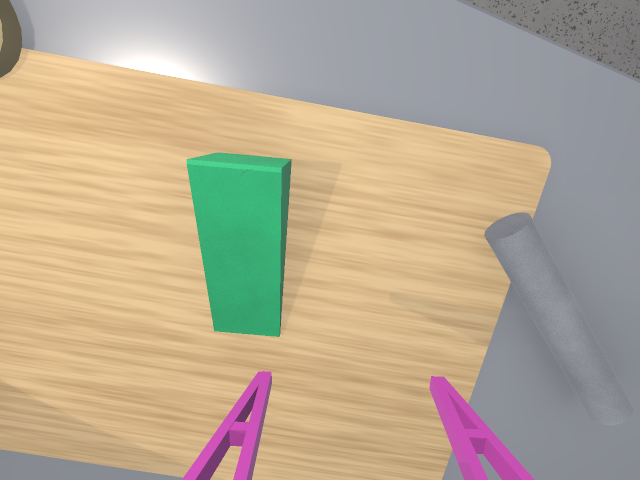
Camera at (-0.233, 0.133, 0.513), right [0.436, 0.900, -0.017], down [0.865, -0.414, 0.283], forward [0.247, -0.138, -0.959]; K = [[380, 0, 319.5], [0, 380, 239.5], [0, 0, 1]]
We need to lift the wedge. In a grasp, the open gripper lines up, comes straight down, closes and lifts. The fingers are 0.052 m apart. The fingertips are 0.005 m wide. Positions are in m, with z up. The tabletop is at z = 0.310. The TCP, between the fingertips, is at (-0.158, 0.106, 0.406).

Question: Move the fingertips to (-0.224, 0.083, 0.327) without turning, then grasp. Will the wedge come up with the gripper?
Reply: Yes.

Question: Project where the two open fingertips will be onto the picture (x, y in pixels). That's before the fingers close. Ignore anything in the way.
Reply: (189, 190) and (295, 193)
